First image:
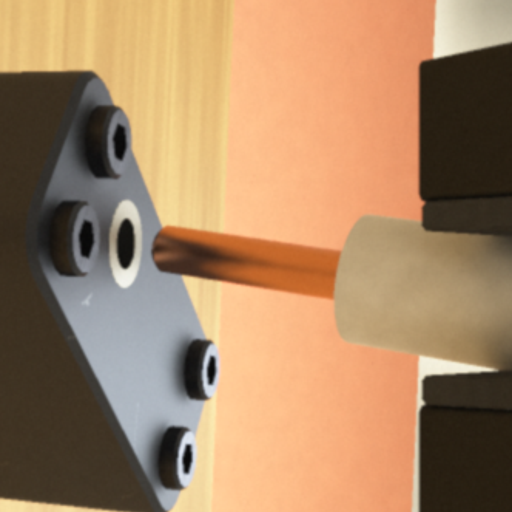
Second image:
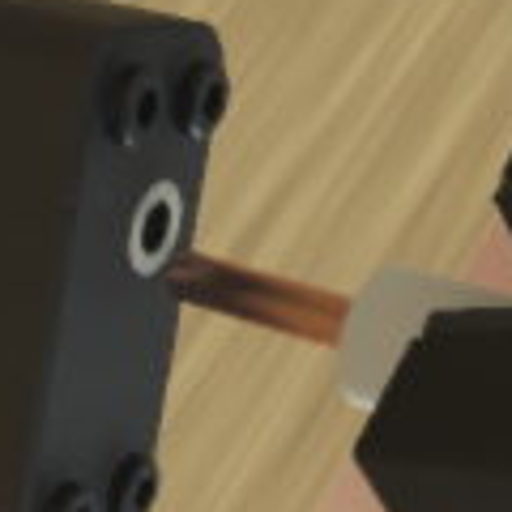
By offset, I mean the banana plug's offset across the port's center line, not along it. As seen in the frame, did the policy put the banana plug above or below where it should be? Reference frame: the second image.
Below
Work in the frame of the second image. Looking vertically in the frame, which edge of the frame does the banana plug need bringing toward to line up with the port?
The top edge
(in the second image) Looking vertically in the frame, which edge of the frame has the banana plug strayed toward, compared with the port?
The bottom edge
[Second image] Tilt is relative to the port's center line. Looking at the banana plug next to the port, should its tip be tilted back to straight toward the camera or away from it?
Its tip should be tilted back toward the camera.
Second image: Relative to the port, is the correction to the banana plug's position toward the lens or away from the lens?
Toward the lens
